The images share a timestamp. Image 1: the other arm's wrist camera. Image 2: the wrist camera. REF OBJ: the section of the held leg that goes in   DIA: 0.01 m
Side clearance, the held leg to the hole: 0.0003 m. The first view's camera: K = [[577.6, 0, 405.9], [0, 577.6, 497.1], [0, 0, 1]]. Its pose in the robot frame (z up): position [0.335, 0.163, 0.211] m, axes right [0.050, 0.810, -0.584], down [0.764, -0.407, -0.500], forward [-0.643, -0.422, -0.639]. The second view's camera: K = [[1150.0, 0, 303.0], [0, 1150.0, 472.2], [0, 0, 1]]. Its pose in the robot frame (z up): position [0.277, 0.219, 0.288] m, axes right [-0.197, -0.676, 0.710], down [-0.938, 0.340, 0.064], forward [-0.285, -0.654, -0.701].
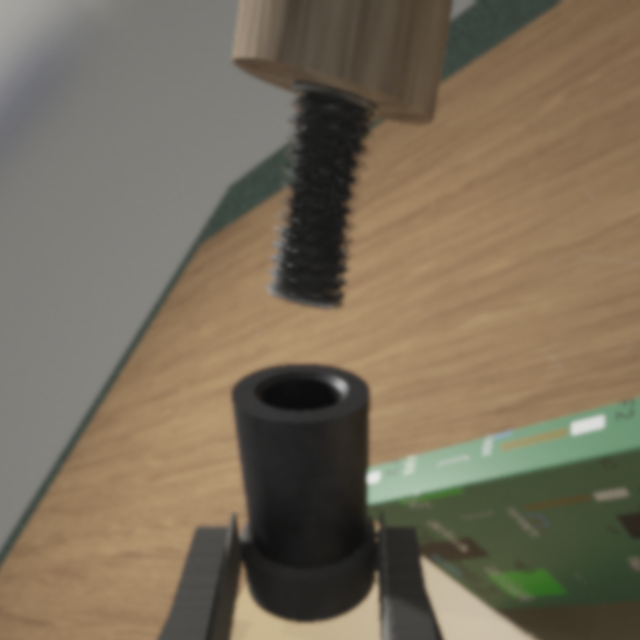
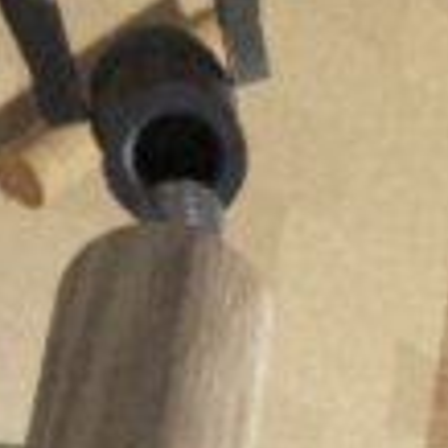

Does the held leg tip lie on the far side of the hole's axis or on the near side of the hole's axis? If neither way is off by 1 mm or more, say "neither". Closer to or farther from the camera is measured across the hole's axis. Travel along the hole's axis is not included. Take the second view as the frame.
far side
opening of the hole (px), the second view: (175, 158)
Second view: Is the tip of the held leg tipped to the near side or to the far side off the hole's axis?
near side
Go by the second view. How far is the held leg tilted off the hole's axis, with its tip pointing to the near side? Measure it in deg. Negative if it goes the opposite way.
8
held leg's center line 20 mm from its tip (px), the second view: (166, 309)
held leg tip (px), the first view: (305, 299)
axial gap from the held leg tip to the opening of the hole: 10 mm
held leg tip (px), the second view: (183, 217)
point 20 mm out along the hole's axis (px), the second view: (187, 206)
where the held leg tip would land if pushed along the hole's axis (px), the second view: (177, 192)
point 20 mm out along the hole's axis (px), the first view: (292, 222)
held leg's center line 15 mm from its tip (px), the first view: (325, 166)
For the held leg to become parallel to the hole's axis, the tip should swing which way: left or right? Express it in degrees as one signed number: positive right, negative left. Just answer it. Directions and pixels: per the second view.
-11
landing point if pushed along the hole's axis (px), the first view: (309, 377)
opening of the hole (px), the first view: (301, 389)
